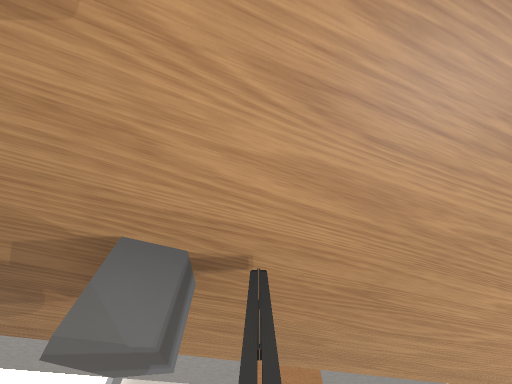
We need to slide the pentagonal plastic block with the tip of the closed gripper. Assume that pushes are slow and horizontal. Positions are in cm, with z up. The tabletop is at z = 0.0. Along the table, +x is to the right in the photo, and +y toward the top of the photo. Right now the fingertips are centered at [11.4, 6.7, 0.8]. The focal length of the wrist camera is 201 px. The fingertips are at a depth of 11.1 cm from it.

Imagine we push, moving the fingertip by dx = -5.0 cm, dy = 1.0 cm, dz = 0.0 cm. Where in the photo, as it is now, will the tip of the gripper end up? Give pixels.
[163, 264]

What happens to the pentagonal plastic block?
It slides, and turns counterclockwise by about 20° (seen from above).

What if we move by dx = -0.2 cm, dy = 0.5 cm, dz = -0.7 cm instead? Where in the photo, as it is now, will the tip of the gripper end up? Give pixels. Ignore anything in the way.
[255, 258]

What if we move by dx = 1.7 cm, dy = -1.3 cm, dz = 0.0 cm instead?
[286, 288]
